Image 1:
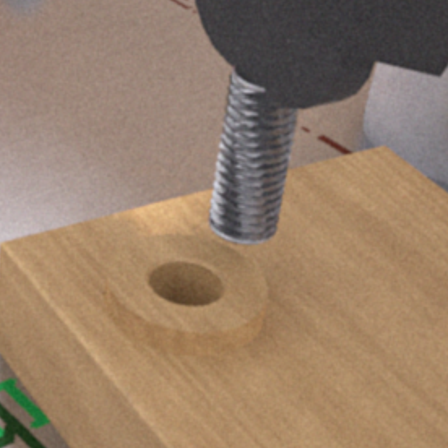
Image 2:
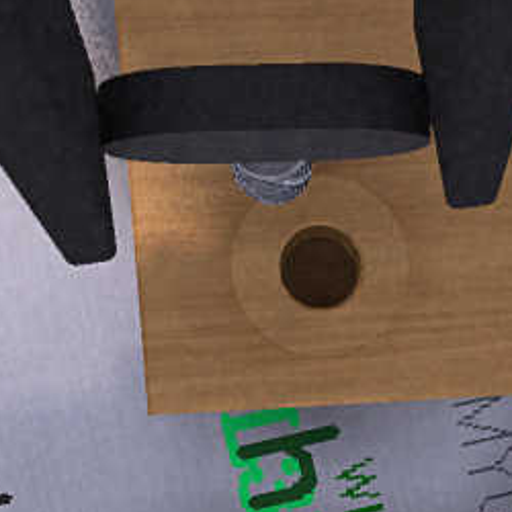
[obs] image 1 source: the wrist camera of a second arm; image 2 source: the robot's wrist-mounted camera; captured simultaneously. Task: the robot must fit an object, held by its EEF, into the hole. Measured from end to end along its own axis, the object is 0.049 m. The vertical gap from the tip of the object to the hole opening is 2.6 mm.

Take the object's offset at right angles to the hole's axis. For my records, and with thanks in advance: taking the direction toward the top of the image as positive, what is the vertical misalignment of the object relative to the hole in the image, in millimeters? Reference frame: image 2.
+12.1 mm
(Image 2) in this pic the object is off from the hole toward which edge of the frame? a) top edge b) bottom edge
a
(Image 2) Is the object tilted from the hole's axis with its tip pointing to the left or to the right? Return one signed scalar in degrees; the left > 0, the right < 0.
0
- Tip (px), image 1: (241, 226)
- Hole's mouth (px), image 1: (186, 280)
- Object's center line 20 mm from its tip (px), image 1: (261, 109)
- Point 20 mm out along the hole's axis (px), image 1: (204, 162)
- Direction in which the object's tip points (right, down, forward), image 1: [0.00, 0.86, 0.52]
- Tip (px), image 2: (272, 164)
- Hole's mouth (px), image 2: (320, 266)
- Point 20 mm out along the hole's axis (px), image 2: (321, 254)
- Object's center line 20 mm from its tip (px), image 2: (269, 140)
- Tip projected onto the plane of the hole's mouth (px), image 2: (273, 166)
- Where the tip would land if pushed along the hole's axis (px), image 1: (239, 241)
